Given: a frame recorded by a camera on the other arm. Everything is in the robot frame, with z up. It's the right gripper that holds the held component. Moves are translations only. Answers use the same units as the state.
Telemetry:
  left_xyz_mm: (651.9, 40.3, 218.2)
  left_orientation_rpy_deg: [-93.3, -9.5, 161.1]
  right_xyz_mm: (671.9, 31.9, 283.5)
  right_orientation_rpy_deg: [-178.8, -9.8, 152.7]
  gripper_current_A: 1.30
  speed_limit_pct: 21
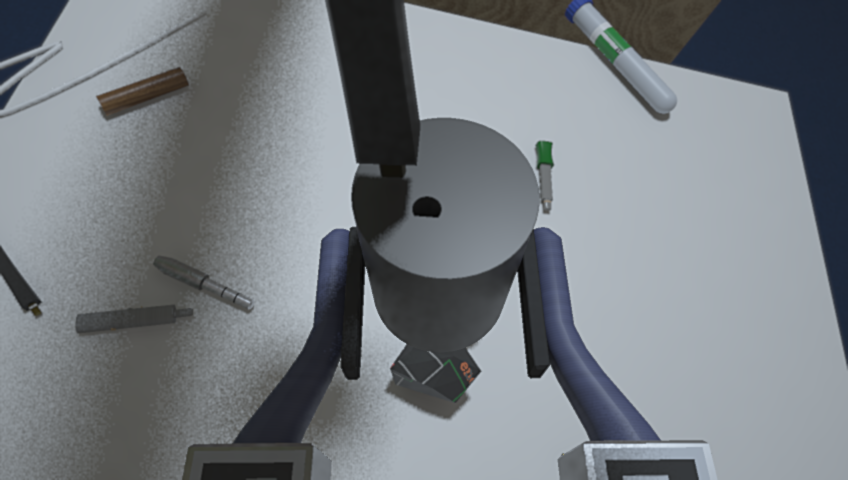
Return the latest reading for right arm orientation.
[-178.8, -9.8, 152.7]
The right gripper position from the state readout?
(671.9, 31.9, 283.5)
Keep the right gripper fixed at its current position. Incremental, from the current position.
(0.0, 0.0, 0.0)
